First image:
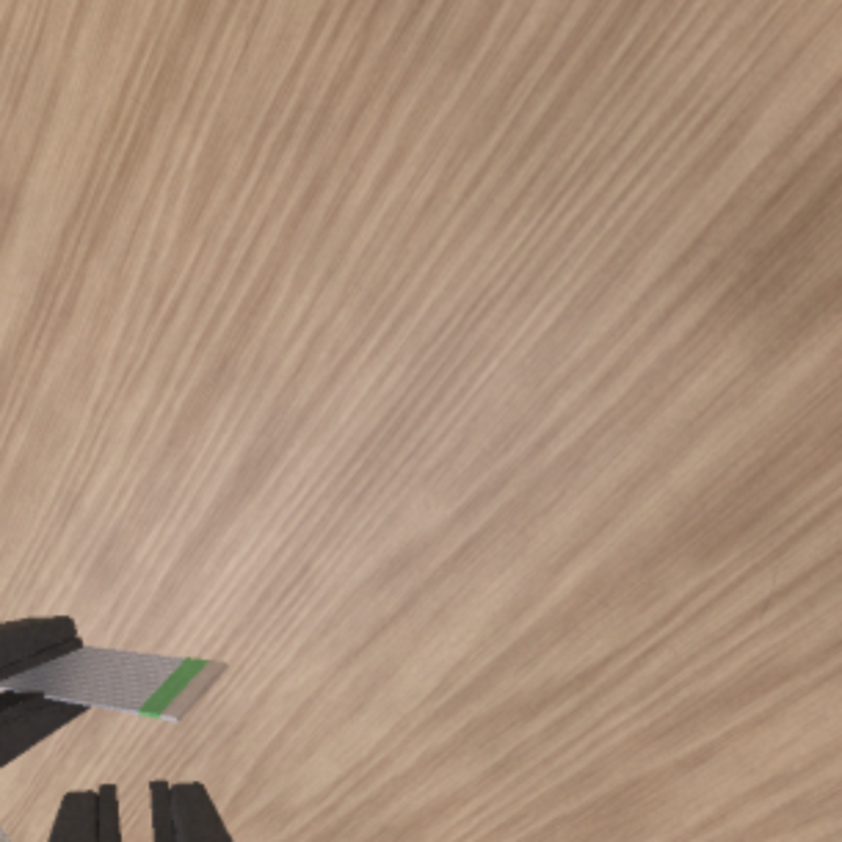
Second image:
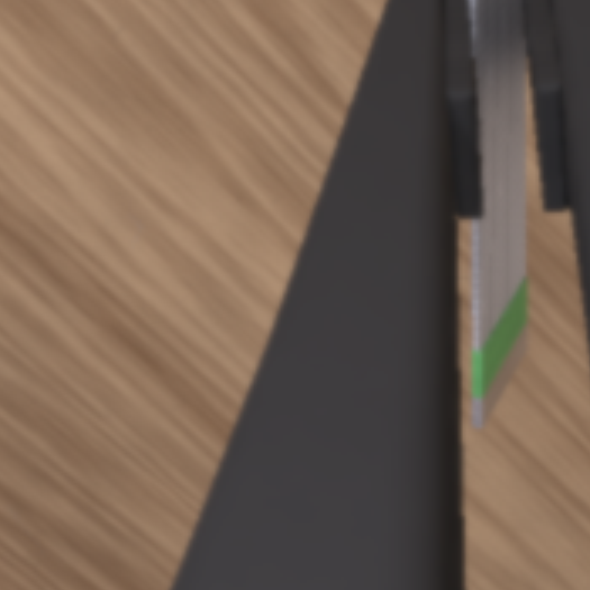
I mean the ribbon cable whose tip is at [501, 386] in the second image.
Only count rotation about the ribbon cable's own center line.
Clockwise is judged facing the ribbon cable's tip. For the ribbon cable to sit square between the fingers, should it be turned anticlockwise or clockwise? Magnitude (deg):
22.6° clockwise
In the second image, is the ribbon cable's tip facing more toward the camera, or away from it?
away
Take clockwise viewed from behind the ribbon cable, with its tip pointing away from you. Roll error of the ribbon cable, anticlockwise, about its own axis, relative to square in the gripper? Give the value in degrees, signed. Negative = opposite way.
-22.6
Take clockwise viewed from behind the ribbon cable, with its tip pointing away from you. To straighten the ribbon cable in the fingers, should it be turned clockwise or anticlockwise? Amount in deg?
22.6° anticlockwise
